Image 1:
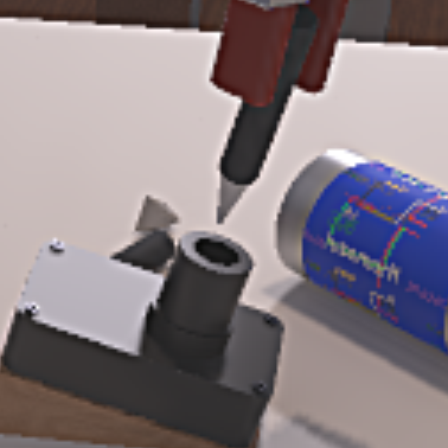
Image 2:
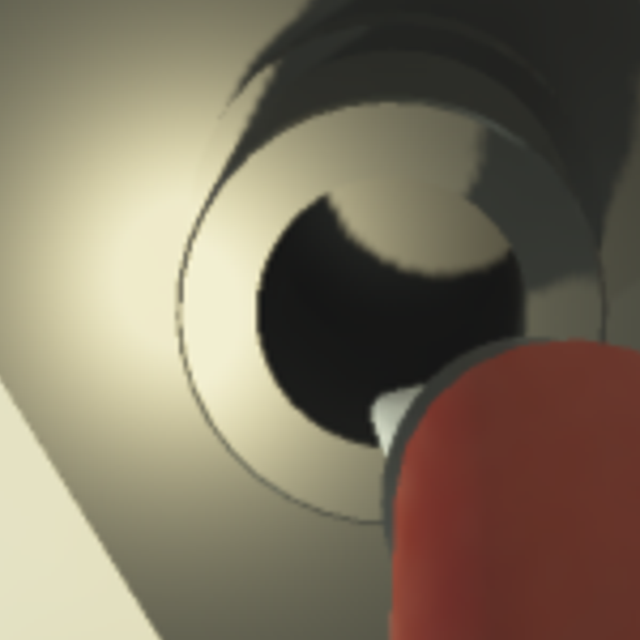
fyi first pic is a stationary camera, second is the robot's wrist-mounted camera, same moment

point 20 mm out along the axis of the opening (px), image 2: (386, 406)
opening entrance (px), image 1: (216, 252)
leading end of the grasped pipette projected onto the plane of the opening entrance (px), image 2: (393, 364)
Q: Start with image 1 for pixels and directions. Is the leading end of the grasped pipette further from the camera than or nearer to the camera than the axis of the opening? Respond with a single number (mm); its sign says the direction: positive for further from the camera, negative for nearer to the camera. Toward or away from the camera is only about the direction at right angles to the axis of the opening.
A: 1
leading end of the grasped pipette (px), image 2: (391, 413)
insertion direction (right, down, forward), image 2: [0.01, -0.01, 1.00]
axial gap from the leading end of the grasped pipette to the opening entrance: 10 mm
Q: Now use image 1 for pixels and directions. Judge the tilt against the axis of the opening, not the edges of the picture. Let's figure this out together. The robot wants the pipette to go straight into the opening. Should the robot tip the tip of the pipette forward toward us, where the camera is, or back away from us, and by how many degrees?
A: Forward toward us, 17.1 degrees.
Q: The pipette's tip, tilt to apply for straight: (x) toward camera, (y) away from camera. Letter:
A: x
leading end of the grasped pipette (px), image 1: (219, 221)
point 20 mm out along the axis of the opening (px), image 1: (235, 202)
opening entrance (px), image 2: (391, 312)
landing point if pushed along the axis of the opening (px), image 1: (209, 247)
